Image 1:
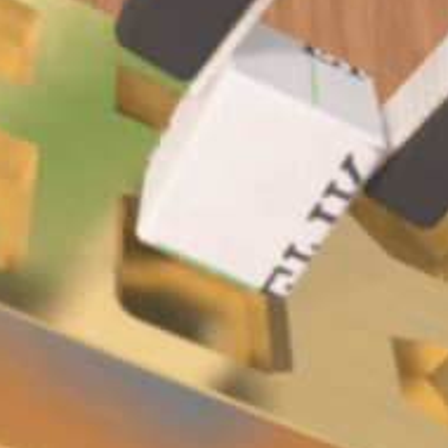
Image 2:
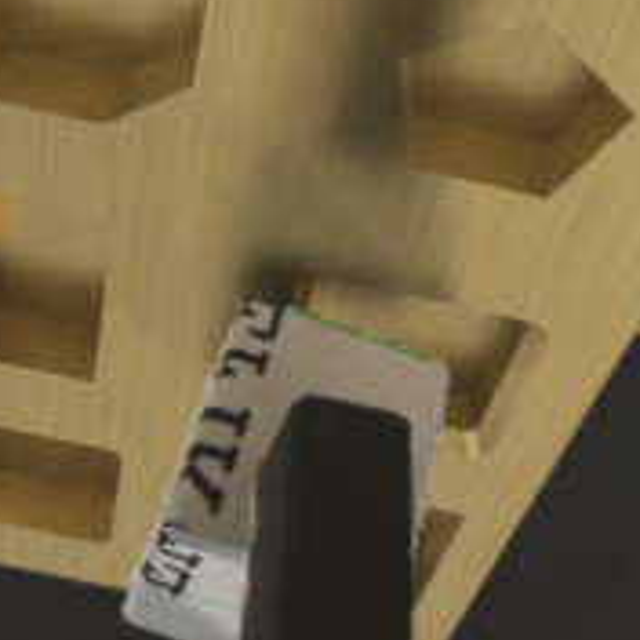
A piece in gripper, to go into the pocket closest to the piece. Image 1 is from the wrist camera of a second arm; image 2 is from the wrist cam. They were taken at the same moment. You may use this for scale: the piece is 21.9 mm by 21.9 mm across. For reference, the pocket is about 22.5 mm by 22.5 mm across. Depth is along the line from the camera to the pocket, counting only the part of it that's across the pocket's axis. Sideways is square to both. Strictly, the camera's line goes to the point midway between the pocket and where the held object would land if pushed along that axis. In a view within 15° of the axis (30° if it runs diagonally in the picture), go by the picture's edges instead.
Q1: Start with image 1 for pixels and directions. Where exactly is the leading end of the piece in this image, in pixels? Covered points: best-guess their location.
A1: x=211, y=232

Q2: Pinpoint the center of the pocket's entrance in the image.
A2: x=203, y=282

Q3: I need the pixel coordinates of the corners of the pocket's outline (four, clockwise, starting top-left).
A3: x=130, y=200, x=270, y=262, x=281, y=370, x=127, y=305

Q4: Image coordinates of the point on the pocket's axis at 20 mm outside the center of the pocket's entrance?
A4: x=286, y=171

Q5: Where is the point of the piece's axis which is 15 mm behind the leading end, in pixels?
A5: x=265, y=142

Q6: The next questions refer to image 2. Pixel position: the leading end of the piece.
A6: x=322, y=376

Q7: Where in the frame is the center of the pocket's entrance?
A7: x=400, y=373

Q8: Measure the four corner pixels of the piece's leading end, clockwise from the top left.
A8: x=255, y=291, x=445, y=363, x=381, y=451, x=210, y=388

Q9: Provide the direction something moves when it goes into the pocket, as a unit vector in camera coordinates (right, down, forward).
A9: [0.09, -0.64, 0.76]

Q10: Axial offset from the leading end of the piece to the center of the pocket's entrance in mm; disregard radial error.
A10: 2.5 mm

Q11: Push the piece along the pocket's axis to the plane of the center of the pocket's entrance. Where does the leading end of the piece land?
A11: x=325, y=356

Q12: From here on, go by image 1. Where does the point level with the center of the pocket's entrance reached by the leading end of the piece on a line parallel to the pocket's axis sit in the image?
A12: x=202, y=245

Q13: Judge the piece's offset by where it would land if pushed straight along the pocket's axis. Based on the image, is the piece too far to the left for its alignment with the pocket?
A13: Yes

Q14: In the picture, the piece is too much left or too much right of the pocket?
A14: Too much left

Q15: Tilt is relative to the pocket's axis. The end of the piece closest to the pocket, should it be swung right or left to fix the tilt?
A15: It should be swung left.

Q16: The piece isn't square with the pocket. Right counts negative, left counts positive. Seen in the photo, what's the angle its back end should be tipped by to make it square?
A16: -5°

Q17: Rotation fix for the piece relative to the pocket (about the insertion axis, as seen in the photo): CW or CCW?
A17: CCW

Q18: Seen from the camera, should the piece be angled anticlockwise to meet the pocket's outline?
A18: Yes

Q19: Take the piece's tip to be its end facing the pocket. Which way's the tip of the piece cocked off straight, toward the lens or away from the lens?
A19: Toward

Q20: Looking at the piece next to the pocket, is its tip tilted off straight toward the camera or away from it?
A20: Its tip is tilted off toward the camera.

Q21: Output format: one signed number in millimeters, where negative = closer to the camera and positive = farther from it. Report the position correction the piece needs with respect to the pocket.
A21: -7.6
